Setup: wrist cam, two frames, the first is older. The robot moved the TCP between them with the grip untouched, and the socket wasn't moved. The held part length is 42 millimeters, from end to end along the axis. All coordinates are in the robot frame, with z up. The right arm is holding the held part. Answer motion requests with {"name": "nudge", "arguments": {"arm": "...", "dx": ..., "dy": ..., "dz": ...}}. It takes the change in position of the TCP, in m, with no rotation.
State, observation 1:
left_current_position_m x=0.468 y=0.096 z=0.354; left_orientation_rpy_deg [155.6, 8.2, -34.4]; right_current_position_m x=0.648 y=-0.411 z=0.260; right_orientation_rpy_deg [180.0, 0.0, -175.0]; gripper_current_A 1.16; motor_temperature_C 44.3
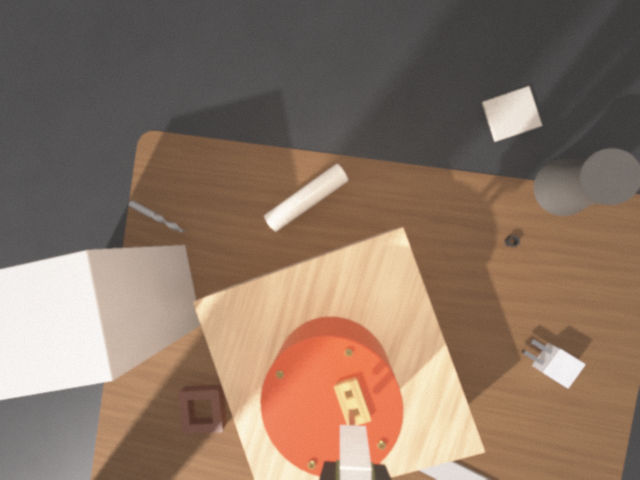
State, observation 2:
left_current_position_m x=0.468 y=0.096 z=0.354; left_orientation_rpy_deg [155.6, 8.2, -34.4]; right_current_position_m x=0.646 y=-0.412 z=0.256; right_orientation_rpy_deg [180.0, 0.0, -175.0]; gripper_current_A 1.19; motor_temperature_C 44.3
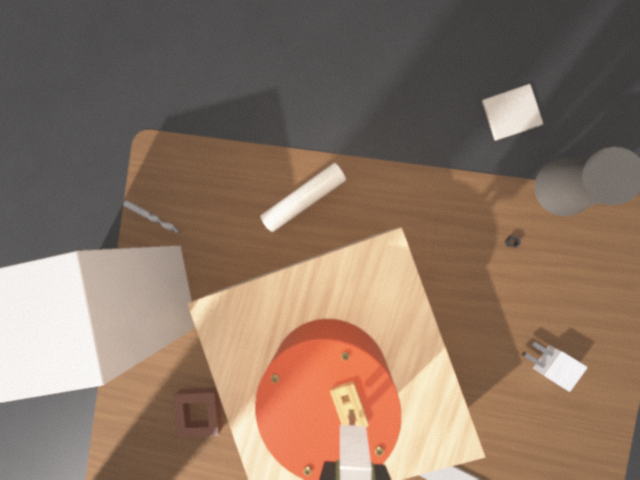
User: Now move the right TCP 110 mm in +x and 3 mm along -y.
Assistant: {"name": "nudge", "arguments": {"arm": "right", "dx": 0.110, "dy": -0.003, "dz": 0.000}}
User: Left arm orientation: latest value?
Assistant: [155.6, 8.2, -34.4]
